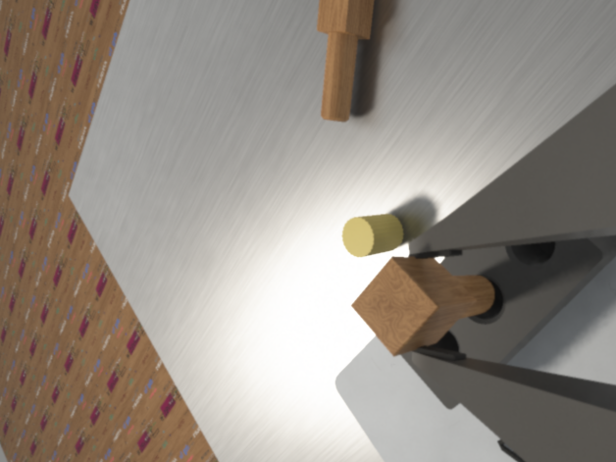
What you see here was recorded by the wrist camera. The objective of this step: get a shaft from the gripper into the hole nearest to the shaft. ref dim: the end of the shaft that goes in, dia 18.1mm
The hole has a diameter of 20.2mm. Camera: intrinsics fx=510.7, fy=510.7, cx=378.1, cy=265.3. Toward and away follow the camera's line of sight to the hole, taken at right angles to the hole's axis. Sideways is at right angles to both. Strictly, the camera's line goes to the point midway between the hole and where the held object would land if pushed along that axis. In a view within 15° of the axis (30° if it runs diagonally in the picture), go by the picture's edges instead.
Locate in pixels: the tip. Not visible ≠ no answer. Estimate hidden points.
[476, 294]
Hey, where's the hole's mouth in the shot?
[481, 299]
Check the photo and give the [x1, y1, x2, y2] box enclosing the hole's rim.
[462, 278, 501, 320]
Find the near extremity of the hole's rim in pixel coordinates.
[499, 291]
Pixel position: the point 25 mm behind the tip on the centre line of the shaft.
[458, 296]
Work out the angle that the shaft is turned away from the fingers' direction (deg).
54
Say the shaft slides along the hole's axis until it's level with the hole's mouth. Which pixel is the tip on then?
[480, 292]
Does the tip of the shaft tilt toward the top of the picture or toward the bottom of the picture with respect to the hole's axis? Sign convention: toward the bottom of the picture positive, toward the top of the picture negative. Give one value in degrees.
4
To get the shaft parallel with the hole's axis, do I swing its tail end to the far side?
Yes
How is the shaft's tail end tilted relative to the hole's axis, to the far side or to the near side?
Near side
